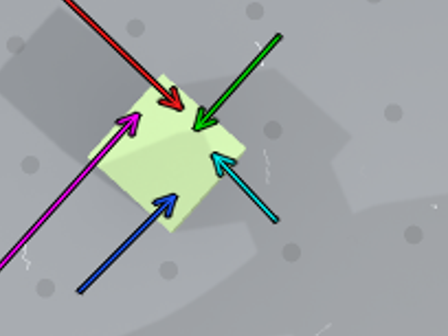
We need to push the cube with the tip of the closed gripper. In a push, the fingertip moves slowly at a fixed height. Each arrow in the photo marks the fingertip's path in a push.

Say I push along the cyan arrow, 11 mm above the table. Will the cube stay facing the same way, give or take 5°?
No
